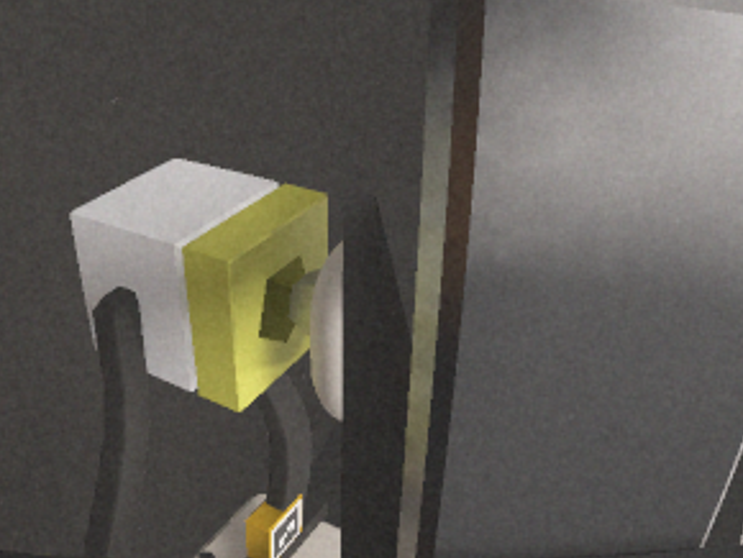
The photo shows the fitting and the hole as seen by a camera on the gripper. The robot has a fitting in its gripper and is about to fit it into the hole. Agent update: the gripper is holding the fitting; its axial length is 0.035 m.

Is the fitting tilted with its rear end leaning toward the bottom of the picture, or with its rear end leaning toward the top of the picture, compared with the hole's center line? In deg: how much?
4° up
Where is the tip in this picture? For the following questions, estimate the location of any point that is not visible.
(300, 298)
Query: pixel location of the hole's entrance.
(285, 302)
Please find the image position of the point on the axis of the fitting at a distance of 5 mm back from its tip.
(326, 304)
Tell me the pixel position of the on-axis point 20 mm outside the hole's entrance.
(391, 337)
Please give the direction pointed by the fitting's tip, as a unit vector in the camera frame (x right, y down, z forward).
[-0.90, -0.23, 0.36]
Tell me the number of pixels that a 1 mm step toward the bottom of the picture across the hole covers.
6.0
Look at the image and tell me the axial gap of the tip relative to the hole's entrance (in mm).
2
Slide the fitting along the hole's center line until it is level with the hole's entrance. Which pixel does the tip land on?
(292, 295)
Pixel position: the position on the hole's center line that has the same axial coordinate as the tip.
(292, 304)
